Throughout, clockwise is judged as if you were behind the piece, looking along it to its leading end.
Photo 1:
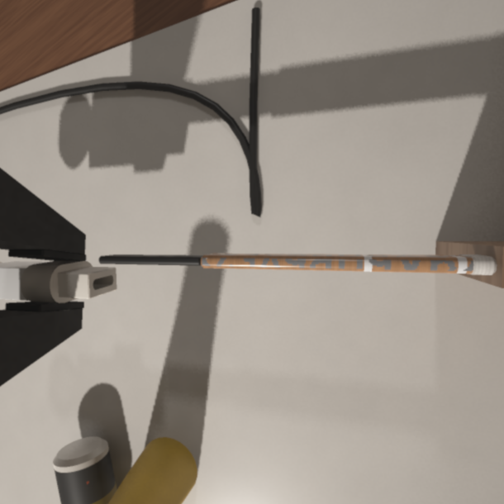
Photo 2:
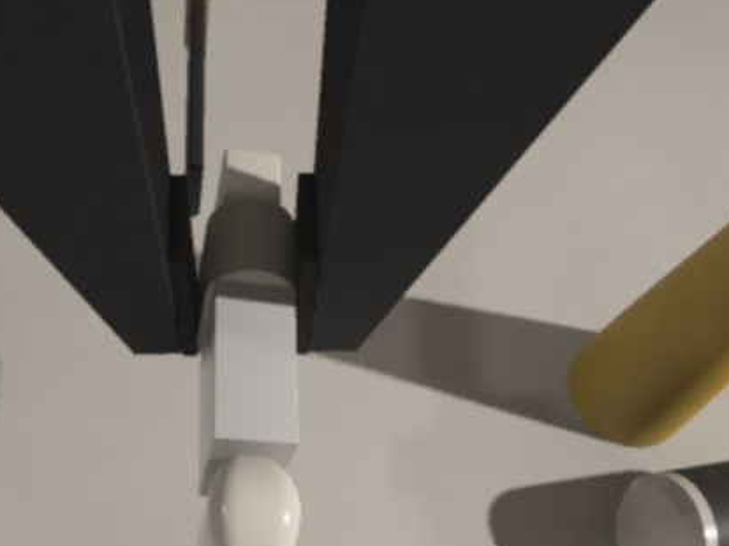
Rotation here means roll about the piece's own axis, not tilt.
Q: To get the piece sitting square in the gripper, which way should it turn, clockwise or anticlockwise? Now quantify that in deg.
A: 9 degrees anticlockwise

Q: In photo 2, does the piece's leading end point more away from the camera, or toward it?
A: Away

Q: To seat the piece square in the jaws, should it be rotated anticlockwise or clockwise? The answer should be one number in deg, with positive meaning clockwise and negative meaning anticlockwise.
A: -9
